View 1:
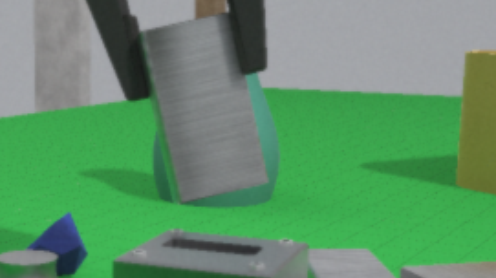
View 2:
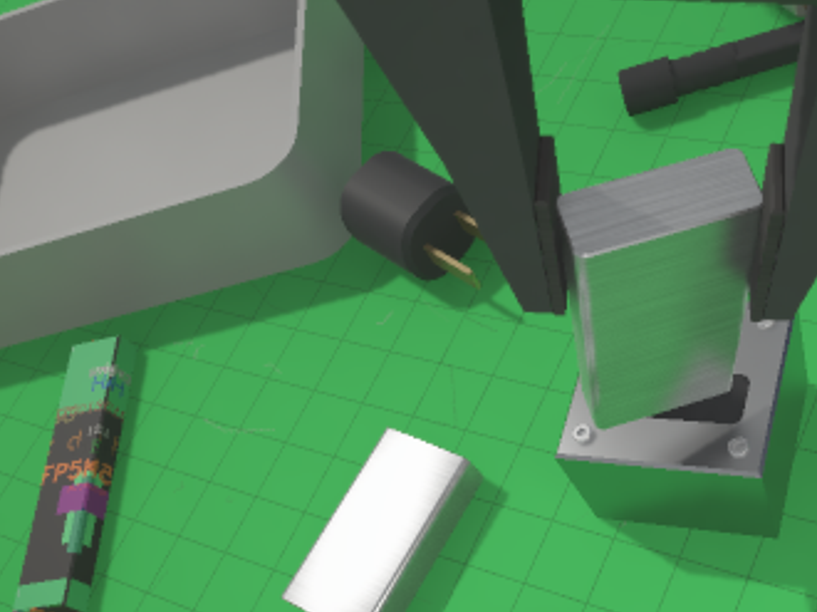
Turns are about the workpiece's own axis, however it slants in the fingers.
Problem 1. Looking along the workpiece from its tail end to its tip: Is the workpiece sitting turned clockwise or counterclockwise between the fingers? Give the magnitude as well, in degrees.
counterclockwise, 21°
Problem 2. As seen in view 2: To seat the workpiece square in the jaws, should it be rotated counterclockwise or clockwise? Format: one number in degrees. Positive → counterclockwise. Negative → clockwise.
-21
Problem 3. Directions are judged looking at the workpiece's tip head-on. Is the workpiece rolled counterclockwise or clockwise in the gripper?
clockwise
